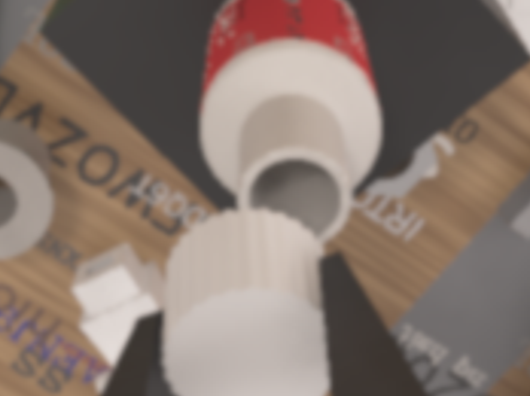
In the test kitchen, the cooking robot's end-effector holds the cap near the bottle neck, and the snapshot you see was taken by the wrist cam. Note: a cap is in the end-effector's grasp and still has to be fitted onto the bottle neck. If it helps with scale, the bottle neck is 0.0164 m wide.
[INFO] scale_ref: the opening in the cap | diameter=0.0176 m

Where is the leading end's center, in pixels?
[247, 275]

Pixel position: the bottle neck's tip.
[294, 200]

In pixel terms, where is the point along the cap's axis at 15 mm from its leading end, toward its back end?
[252, 357]

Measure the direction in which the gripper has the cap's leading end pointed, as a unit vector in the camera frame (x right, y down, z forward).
[-0.03, -0.42, 0.91]

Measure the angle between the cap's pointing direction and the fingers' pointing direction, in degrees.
7 degrees

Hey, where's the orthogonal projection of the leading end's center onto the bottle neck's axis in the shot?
[298, 260]

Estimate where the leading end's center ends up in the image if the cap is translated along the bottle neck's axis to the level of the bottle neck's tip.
[248, 214]

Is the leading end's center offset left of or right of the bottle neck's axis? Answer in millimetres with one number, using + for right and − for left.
-6.7

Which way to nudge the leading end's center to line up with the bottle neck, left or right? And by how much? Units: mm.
right, 6.7 mm

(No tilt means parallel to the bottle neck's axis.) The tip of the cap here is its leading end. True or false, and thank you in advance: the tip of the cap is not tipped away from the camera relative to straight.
True

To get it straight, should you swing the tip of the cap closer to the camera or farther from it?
farther

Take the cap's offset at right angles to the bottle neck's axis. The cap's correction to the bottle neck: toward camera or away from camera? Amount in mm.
Toward camera, 2.2 mm.

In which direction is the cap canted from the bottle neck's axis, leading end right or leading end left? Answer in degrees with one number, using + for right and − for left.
-3

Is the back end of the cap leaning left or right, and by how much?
Right, 3°
